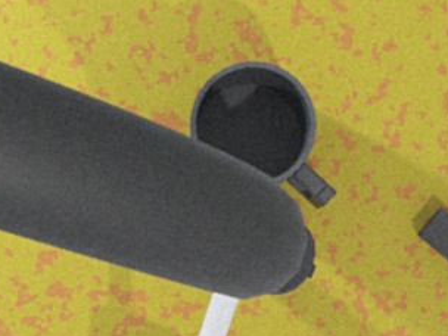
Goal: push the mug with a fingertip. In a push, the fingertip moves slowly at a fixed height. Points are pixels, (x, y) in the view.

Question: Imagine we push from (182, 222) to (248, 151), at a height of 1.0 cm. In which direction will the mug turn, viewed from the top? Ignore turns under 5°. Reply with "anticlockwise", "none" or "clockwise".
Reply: none
